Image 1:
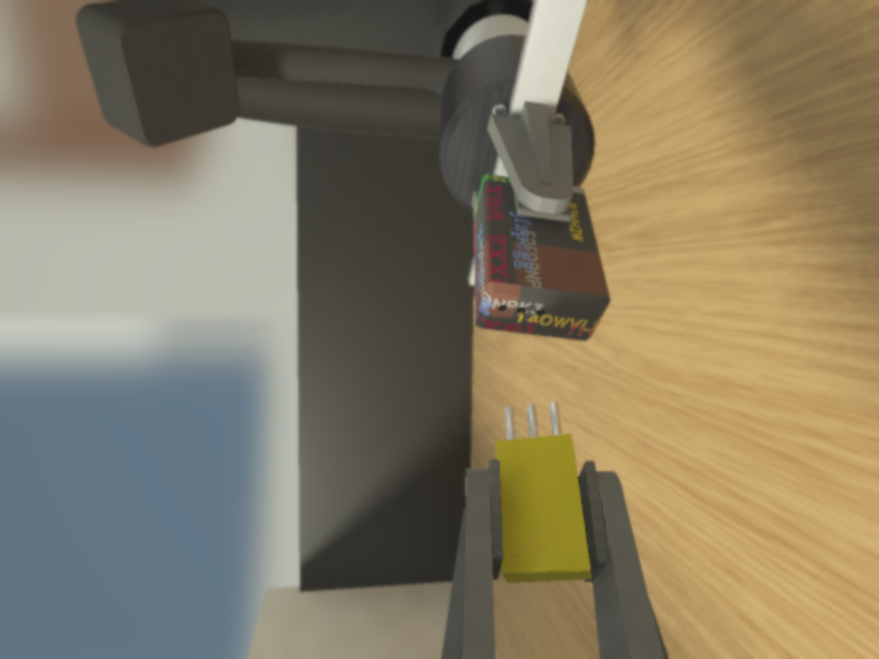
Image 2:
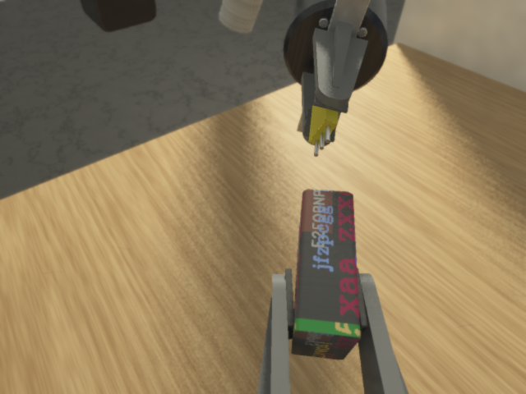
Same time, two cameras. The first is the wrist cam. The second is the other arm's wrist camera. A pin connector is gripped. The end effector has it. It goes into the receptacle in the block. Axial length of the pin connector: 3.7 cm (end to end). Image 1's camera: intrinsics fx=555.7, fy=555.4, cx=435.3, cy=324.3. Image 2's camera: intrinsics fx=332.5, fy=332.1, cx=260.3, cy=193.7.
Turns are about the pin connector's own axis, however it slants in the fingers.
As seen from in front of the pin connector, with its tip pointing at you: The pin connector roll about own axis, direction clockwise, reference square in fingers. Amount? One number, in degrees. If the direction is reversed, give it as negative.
12.9
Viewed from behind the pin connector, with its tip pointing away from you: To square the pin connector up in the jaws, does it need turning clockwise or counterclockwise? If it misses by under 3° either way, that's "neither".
Clockwise
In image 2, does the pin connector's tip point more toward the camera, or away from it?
Toward
